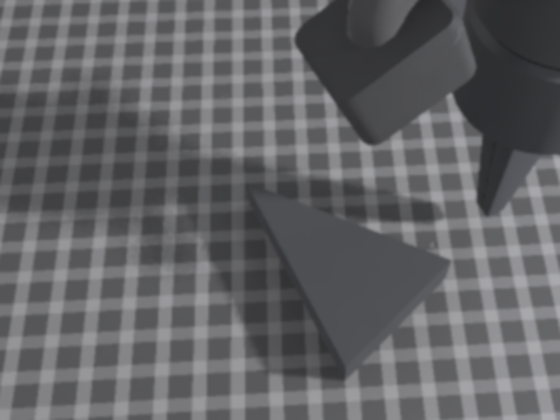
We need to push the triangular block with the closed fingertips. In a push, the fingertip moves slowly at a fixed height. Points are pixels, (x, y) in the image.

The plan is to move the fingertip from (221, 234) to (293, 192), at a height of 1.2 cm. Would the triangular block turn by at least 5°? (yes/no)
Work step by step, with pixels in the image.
In the image, it goes mostly right.
The center of mass is at (345, 274).
The push's line passes above the center of mass.
Pushing right, above the center of mass, turns it clockwise.
Answer: yes
